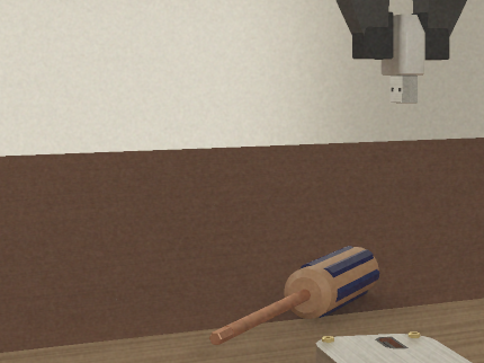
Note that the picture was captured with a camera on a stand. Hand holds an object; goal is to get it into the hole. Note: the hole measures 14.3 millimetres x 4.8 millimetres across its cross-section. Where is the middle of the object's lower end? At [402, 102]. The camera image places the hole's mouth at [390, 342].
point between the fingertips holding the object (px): [400, 59]
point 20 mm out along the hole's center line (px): [391, 283]
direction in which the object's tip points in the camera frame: [0.00, 1.00, 0.07]
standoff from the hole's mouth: 79.6 mm
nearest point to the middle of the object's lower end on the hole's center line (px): [397, 103]
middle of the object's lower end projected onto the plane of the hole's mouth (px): [395, 341]
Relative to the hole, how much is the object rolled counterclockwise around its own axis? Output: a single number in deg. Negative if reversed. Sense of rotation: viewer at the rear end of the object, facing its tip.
+3.4
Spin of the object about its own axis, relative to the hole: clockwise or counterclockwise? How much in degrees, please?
3.4° counterclockwise
